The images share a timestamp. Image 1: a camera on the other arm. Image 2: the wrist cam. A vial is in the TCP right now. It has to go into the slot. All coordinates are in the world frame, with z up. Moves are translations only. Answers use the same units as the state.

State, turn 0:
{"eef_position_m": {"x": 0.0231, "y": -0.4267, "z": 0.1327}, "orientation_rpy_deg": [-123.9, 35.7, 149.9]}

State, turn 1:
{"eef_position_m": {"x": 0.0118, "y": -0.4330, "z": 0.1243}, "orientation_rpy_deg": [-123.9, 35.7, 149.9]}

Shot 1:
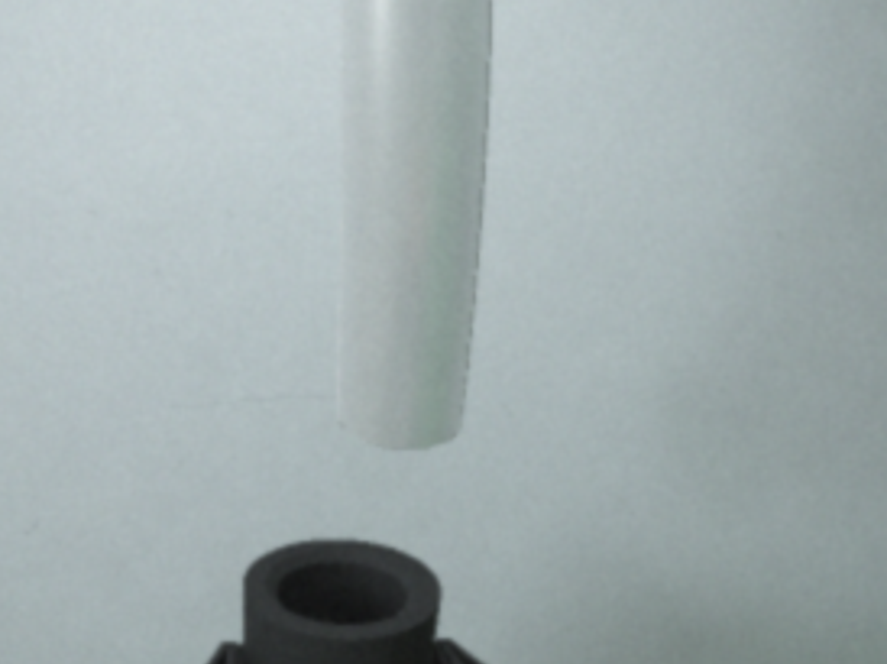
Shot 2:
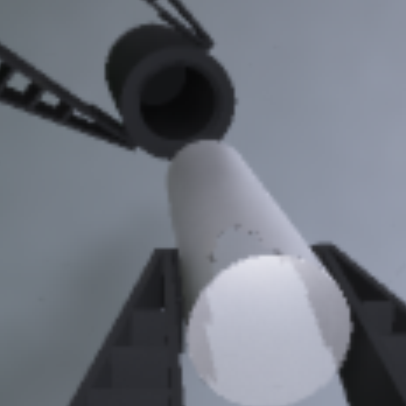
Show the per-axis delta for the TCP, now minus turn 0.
{"x": -0.0113, "y": -0.0063, "z": -0.0084}
